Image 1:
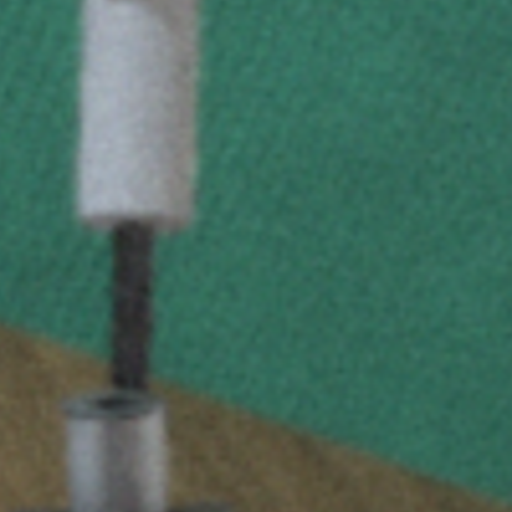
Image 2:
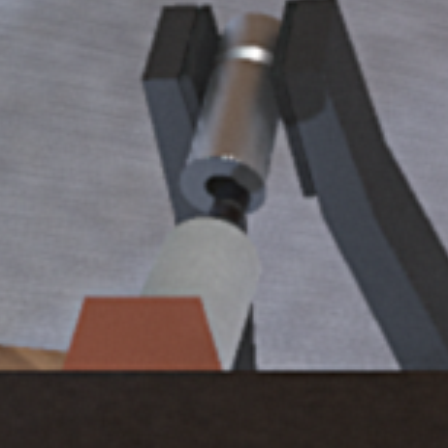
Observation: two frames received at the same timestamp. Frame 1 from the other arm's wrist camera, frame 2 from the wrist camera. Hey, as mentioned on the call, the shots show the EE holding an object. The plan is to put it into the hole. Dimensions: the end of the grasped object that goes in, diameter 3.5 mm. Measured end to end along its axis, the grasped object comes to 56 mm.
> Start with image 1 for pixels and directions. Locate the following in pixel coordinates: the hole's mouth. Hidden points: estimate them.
(113,403)
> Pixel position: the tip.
(129,390)
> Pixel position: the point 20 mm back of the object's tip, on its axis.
(137,151)
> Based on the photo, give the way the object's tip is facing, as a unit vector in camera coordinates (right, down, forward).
[-0.02, 1.00, -0.10]
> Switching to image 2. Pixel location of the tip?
(234,195)
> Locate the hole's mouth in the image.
(223,187)
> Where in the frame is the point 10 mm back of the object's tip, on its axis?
(217,243)
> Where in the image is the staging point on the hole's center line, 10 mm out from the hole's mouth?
(204,262)
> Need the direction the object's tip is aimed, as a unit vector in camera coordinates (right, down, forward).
[0.22, -0.45, 0.87]
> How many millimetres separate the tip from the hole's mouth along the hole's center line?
1.1 mm
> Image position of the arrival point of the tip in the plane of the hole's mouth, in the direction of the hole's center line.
(236,188)
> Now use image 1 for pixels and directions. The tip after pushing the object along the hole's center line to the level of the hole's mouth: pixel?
(130,403)
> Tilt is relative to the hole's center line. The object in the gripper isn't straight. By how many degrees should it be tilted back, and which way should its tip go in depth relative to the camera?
20°, tip away from the camera
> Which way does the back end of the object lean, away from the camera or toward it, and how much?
Away from the camera, 20 degrees.
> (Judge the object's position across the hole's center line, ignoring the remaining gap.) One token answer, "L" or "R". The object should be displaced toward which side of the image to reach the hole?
L
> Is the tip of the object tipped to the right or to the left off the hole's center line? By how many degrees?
4° left
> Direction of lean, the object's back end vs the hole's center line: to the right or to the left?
Right
